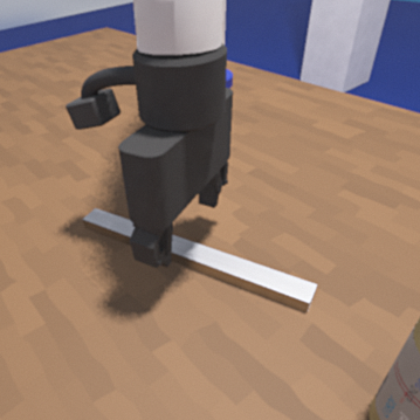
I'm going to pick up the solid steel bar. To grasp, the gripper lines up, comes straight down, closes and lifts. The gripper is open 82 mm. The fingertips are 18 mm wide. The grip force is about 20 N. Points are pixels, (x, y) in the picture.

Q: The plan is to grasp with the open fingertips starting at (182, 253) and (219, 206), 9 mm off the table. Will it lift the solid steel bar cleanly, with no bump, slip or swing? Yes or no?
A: No
